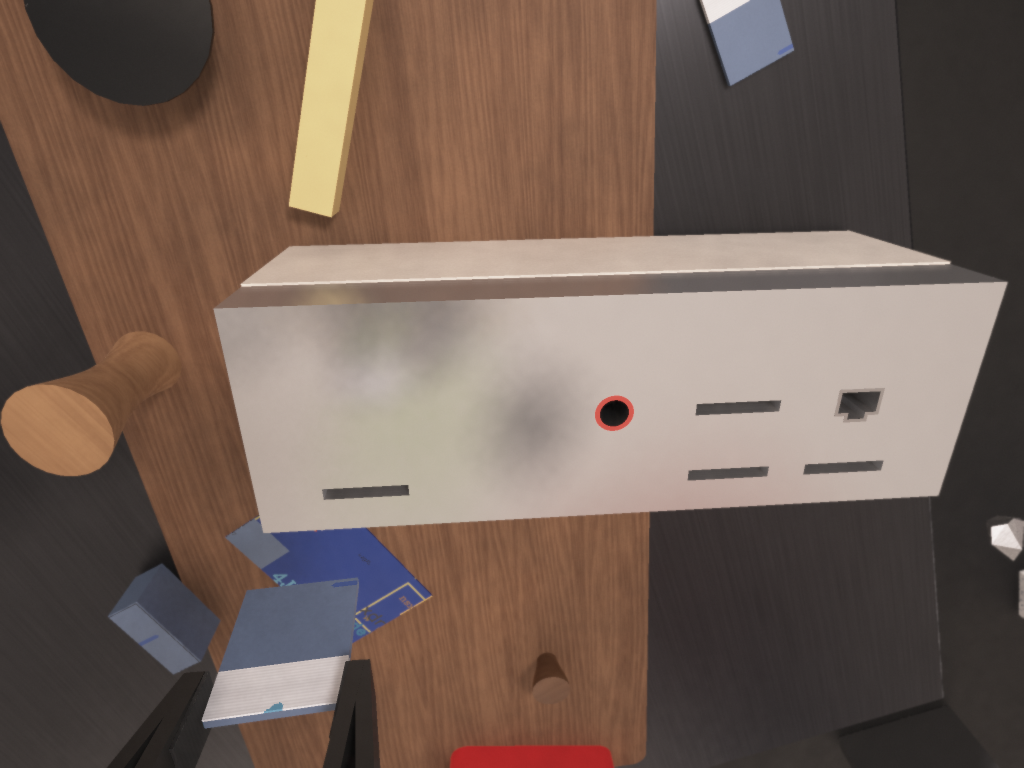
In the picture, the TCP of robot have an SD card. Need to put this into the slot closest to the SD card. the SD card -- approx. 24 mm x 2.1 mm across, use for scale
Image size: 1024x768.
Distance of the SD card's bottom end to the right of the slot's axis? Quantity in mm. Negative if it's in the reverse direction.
-8.2

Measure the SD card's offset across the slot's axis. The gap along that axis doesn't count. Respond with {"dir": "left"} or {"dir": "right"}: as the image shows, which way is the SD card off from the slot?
{"dir": "left"}

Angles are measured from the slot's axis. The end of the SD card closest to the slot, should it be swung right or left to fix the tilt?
It should be swung right.

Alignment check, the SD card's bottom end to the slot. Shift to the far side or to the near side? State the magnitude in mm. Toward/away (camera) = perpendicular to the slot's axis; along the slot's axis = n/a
5.4 mm to the far side

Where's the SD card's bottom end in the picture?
x=303, y=586

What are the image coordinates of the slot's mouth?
x=366, y=492

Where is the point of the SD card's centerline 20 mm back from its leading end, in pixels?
x=287, y=659

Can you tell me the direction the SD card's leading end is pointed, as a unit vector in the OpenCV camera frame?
[-0.14, -0.41, 0.90]

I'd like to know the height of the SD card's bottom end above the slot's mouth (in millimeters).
48.4

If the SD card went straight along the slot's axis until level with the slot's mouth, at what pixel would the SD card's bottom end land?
x=343, y=470
